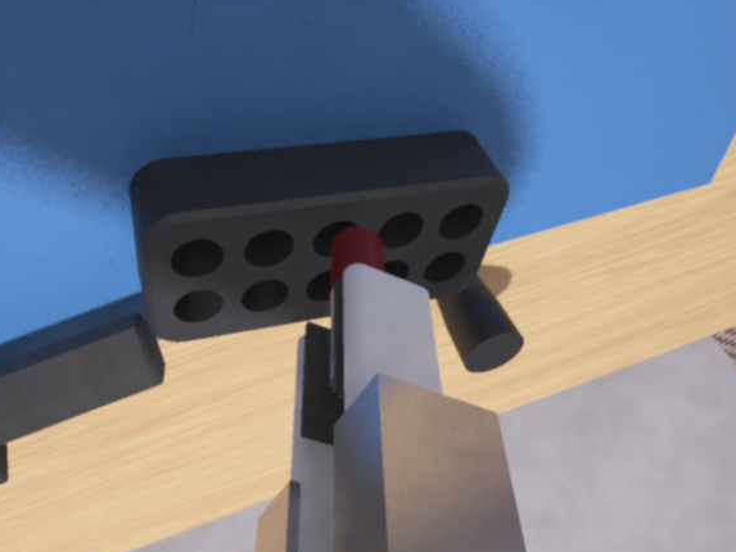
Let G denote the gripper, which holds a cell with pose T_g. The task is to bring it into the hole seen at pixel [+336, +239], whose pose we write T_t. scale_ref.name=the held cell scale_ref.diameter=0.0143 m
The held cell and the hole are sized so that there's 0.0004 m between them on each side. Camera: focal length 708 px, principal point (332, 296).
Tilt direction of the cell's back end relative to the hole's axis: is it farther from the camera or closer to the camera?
Closer
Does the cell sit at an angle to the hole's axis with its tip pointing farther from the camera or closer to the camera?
Farther
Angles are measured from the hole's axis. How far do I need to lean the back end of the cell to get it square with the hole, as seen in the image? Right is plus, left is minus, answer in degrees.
14.4°
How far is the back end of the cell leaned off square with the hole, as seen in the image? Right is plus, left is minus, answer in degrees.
-14.4°
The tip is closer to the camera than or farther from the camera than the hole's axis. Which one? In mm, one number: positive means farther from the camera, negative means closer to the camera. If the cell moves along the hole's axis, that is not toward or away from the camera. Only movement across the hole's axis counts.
-7
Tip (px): (356, 246)
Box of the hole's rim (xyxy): [312, 220, 360, 257]
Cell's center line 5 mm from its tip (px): (356, 257)
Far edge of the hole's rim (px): (343, 254)
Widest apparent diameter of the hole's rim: 51 px
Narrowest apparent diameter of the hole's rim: 33 px
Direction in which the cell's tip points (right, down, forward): [0.00, -0.68, 0.74]
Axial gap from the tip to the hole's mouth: 11 mm
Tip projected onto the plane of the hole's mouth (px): (343, 219)
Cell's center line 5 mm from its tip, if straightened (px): (362, 259)
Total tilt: 20.0 degrees
